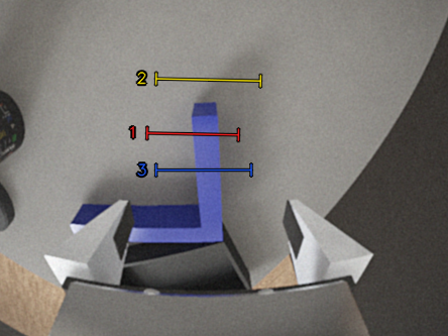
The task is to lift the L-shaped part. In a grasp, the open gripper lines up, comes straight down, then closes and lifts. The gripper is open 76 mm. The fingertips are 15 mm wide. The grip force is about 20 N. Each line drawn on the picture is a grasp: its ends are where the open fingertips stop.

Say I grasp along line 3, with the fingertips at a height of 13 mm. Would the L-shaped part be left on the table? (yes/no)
no
